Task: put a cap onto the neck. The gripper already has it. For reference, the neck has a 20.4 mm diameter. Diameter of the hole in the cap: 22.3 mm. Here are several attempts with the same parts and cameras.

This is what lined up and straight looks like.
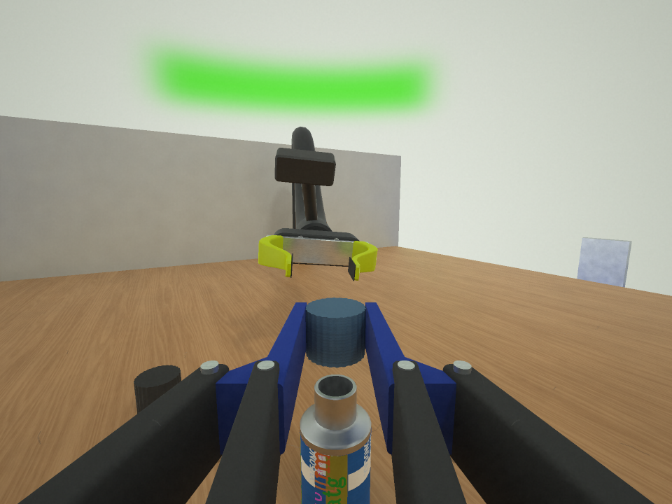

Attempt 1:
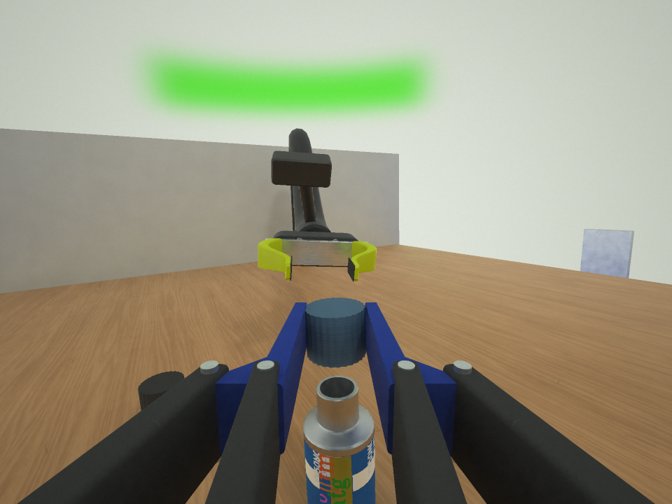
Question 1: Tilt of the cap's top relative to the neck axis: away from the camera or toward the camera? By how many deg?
0 degrees
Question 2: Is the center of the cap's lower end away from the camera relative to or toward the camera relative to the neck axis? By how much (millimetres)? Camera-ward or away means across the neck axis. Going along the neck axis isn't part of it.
toward, 0.2 mm
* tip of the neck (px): (337, 386)
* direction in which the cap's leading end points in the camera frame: [0.04, 0.99, 0.16]

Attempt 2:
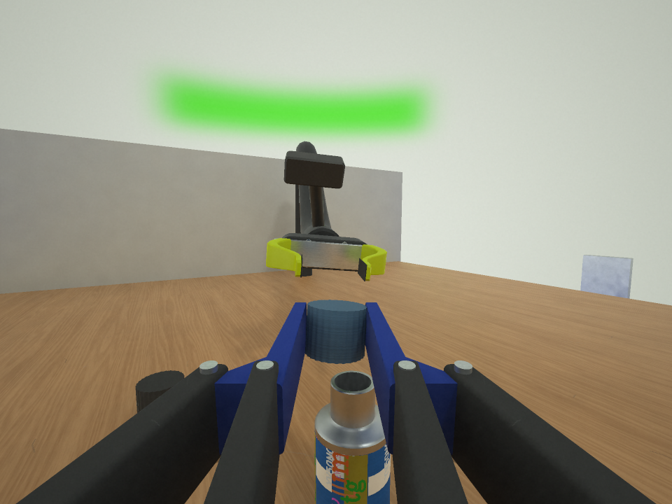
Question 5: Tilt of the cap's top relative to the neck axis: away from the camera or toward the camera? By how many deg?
away, 5 degrees
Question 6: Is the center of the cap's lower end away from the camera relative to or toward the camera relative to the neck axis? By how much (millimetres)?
away, 4.1 mm
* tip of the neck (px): (352, 381)
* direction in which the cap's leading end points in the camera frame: [-0.06, 1.00, 0.01]

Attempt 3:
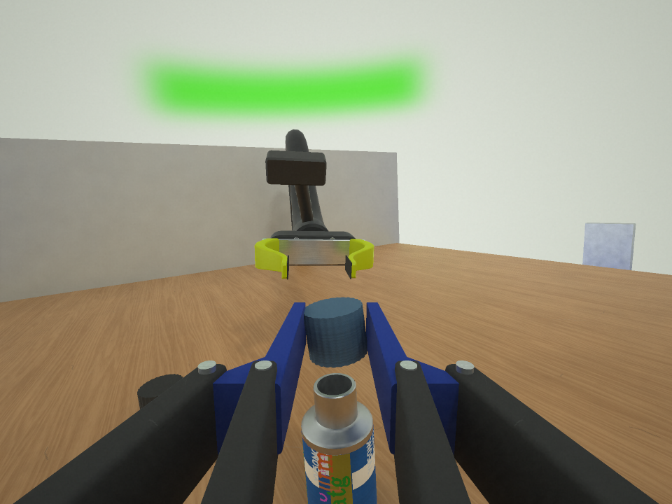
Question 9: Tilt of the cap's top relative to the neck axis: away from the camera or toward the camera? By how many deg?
0 degrees
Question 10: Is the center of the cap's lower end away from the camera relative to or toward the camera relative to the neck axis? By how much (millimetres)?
away, 0.7 mm
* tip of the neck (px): (334, 384)
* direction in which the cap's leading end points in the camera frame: [0.13, 0.98, 0.15]
